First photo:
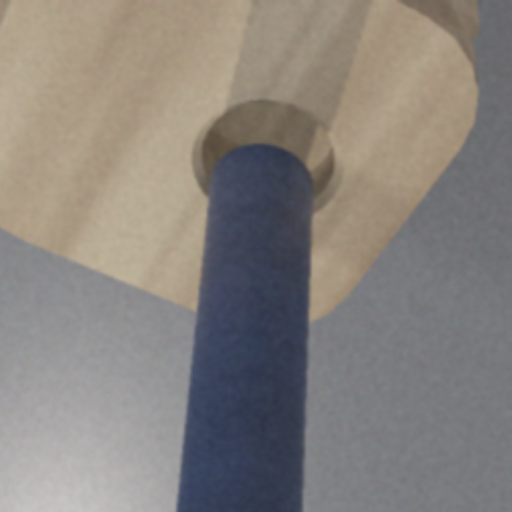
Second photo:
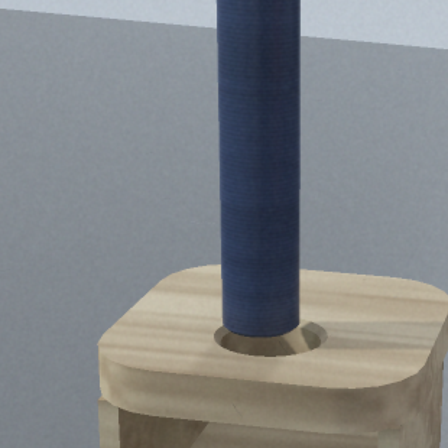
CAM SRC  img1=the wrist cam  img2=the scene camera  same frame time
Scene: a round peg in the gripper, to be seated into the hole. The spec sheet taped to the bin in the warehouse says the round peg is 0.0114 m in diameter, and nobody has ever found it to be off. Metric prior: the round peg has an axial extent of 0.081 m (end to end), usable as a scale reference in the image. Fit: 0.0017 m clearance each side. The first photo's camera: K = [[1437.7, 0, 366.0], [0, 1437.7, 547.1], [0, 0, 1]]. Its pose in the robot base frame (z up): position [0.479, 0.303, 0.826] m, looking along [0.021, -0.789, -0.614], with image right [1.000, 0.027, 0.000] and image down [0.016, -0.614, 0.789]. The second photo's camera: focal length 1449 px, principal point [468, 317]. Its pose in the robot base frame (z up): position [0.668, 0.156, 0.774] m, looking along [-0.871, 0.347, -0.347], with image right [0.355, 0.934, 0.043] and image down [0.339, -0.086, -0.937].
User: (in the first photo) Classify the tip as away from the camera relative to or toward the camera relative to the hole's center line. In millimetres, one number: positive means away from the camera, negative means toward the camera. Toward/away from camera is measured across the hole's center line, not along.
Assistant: 1.4
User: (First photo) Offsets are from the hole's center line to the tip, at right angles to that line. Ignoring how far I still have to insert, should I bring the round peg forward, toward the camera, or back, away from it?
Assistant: I should bring it forward.
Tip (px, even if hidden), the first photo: [262, 183]
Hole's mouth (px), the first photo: [267, 164]
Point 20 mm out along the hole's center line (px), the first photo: [259, 287]
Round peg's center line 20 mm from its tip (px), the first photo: [253, 307]
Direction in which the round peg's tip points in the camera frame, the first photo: [0.00, -0.79, 0.61]
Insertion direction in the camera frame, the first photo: [0.00, -0.79, 0.61]
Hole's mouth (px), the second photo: [271, 335]
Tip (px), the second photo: [261, 325]
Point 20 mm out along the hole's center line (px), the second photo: [270, 205]
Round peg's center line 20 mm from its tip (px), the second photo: [260, 194]
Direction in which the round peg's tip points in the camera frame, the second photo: [-0.04, 0.94, 0.35]
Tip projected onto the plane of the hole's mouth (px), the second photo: [261, 334]
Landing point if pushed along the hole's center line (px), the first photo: [262, 174]
